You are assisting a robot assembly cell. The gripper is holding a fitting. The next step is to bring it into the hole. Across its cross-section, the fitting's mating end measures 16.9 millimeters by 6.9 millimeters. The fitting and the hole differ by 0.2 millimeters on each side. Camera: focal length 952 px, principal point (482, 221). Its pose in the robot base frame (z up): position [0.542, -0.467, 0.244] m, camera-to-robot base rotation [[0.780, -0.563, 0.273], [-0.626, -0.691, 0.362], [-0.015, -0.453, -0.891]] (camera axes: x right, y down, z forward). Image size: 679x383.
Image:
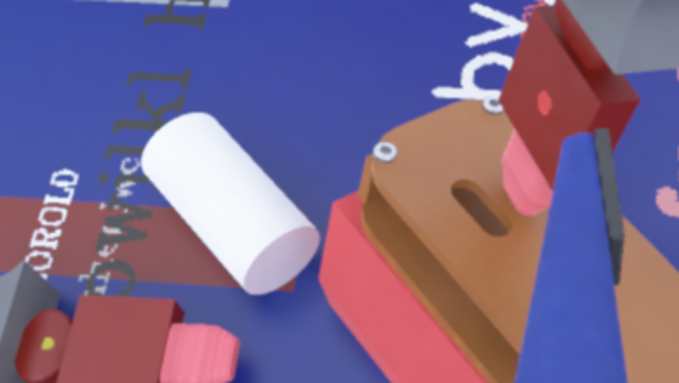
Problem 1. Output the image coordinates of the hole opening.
(481, 207)
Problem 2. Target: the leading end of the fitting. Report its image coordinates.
(519, 197)
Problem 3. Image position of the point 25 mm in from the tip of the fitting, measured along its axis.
(556, 115)
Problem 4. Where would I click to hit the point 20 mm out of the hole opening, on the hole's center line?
(504, 145)
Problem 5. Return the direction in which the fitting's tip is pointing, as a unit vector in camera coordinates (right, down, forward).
[-0.27, 0.64, 0.72]
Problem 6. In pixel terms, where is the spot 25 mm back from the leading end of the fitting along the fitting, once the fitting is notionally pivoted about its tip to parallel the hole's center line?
(552, 119)
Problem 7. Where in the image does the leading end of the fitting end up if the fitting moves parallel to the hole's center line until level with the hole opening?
(518, 200)
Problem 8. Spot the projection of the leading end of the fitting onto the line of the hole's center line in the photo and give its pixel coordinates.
(482, 204)
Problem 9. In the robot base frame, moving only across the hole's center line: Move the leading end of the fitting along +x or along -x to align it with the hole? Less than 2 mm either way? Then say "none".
-x
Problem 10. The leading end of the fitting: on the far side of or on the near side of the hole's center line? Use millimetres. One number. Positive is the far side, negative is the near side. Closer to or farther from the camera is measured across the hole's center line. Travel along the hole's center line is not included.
6.1
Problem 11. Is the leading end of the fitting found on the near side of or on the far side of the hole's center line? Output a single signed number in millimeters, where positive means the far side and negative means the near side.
6.1
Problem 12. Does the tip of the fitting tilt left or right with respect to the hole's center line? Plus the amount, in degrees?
left, 1 degree
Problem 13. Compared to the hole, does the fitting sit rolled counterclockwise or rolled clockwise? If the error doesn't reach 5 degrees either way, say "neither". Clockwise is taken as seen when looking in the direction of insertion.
clockwise
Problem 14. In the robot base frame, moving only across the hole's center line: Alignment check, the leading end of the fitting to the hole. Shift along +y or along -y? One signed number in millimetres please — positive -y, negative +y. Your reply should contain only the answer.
-2.5
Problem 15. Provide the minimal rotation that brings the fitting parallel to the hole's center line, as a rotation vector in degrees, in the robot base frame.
[1, -3, 0]
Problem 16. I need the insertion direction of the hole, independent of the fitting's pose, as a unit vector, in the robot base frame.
[-0.32, 0.00, -0.95]
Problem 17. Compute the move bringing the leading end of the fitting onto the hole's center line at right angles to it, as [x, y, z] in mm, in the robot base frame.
[-8.4, 2.5, 2.9]
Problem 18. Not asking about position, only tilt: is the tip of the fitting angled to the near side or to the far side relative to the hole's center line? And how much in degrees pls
near side, 3 degrees
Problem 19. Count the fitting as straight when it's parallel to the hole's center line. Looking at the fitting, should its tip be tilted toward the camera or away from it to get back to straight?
away
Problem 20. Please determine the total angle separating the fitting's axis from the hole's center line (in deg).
4 degrees
